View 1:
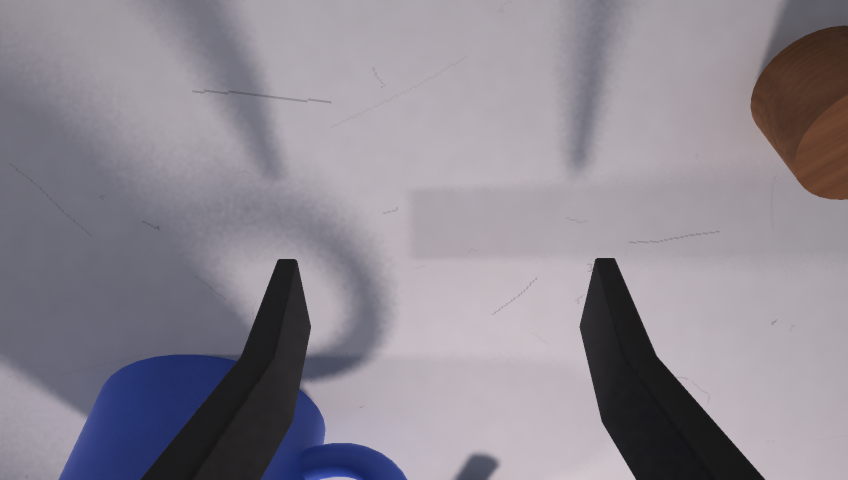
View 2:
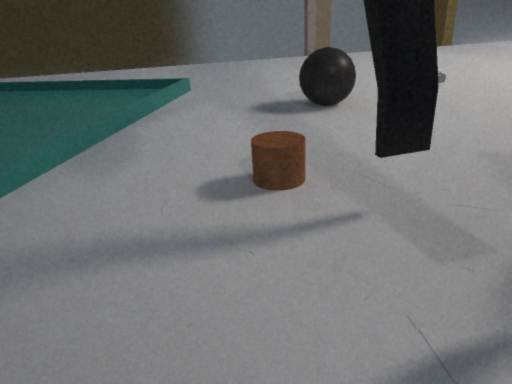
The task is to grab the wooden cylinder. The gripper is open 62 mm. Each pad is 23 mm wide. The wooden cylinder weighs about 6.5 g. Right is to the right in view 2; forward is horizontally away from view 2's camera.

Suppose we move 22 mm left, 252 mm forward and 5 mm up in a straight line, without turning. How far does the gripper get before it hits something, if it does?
About 156 mm
